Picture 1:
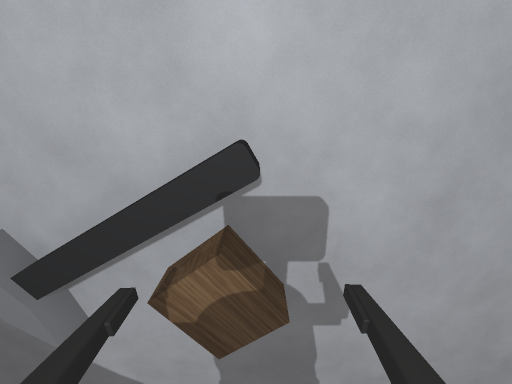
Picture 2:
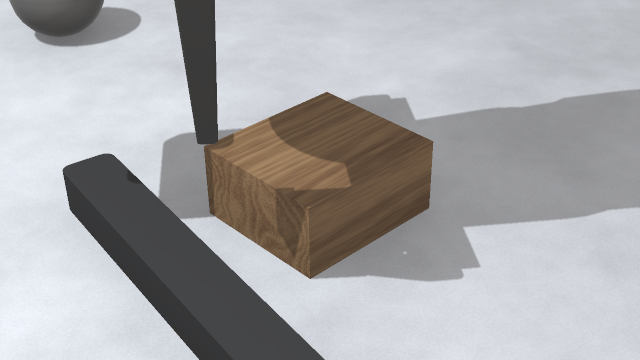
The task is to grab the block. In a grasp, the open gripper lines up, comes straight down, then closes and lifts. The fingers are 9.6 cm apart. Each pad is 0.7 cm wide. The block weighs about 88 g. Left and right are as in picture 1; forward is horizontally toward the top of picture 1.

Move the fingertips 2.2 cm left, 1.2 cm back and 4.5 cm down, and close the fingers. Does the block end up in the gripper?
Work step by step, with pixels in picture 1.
Open fingertips: (145, 252) and (282, 250)
Their height above the table: 1.3 cm
Way in: clear.
The fingers overlap it by 2.1 cm from their tips.
They meet a corner or a slope.
That's too steep for friction to hold.
Answer: No

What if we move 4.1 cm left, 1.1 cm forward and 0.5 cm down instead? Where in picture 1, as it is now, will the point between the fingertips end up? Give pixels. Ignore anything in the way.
(153, 264)

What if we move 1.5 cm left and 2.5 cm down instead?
(217, 255)

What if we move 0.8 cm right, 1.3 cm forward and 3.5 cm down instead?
(256, 228)
